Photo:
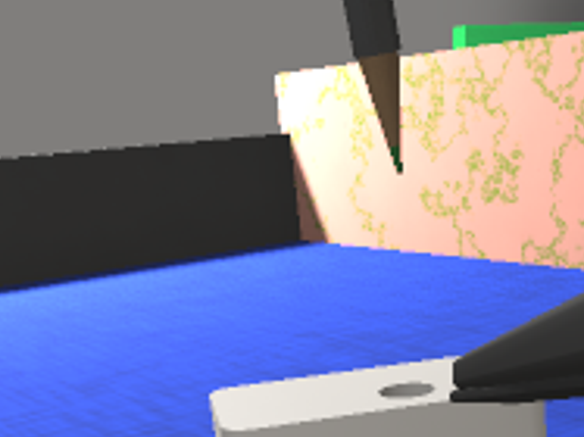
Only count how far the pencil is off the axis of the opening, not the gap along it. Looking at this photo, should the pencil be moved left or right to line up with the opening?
It should be moved left.
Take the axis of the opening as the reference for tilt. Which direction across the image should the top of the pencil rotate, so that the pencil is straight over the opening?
Right
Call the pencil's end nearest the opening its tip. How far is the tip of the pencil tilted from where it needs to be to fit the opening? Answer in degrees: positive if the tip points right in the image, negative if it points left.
+6°
